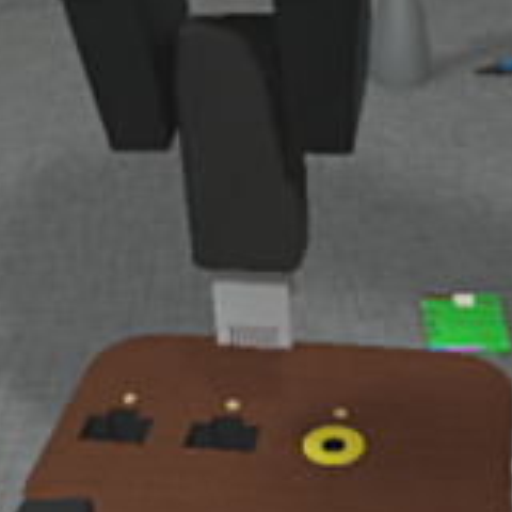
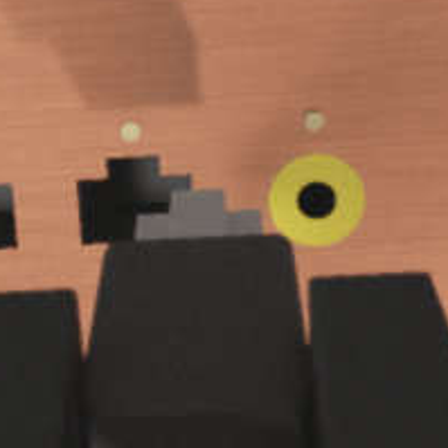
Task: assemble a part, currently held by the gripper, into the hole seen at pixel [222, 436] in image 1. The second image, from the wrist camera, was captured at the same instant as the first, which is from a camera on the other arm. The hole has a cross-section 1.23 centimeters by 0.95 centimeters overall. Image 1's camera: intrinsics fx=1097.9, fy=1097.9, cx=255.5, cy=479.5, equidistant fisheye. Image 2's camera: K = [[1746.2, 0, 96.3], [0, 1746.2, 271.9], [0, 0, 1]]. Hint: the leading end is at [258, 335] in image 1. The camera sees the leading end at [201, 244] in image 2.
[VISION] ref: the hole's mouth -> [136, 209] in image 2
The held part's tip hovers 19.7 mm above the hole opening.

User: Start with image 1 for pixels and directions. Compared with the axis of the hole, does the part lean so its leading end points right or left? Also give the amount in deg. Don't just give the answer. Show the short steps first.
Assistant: Leading end at [258, 335]
50 mm back along its center line: [235, 34]
If it were straight, that would be at [236, 33]
The difference has a component of 0.8 px left
At about 7.33 px/mm, that's 0.8 / 7.33 = 0.1 mm
Its rear end leans asin(0.1 / 50) = 0° that way
Final answer: 0 degrees
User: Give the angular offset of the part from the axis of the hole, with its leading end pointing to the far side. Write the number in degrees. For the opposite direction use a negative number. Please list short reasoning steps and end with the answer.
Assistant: If it were straight, the part would be seen about 57° from end-on
It's seen about 57° from end-on
Its rear end leans 57 - 57 = 0°
Final answer: 0
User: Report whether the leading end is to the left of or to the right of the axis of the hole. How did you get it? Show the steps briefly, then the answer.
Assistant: Leading end at [258, 335], hole at [222, 436]
Gap along the axis ≈ 19.7 mm
Pushed straight in, it lands at [265, 432]
Its miss has a component of 43.3 px right
Scale that way ≈ 5.88 px/mm
Offset = 43.3 / 5.88 = 7.4 mm
Final answer: right
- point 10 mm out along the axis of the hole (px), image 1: [217, 389]
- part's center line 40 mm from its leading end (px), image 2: [199, 413]
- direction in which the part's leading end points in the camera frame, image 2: [0.06, -0.32, 0.94]
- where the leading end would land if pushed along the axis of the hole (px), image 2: [201, 188]
